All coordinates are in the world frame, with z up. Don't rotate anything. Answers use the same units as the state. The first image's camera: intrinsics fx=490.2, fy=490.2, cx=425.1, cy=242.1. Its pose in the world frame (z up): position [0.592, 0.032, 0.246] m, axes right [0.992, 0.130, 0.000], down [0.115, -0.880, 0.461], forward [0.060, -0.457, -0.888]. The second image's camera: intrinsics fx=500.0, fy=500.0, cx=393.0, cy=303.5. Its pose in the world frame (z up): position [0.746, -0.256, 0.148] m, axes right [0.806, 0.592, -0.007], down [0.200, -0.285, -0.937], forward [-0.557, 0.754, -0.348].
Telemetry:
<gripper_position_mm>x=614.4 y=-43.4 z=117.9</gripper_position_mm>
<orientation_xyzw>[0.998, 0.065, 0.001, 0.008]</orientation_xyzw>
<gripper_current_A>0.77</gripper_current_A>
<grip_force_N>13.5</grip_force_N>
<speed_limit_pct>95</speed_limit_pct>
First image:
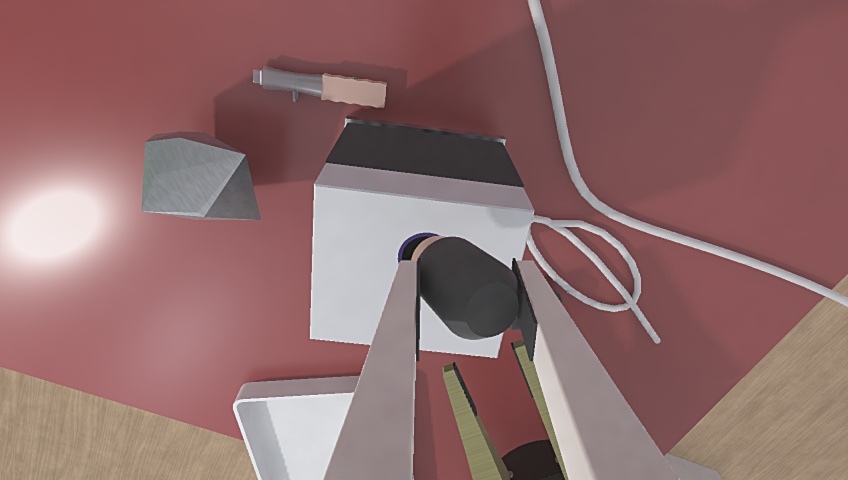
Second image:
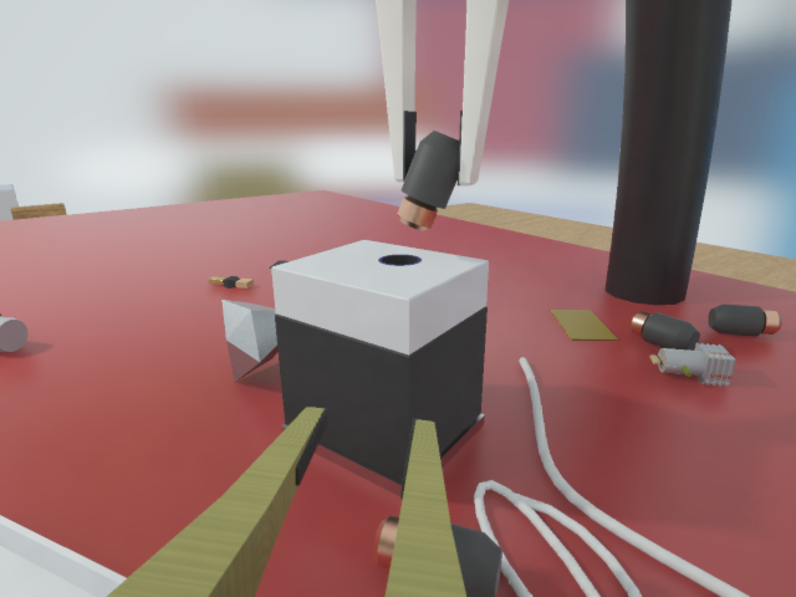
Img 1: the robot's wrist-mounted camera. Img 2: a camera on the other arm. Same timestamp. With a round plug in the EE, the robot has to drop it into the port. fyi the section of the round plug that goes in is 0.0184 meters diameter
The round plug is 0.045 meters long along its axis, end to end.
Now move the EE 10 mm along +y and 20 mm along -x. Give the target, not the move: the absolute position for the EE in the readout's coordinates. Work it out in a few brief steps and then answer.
Now at x=614.4 y=-43.4 z=117.9
Move by x=-20.0 y=10.0 z=0.0
x: 614.4 - 20.0 = 594.4
y: -43.4 + 10.0 = -33.4
z: 117.9 + 0.0 = 117.9
So: x=594.4 y=-33.4 z=117.9
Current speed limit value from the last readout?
95%
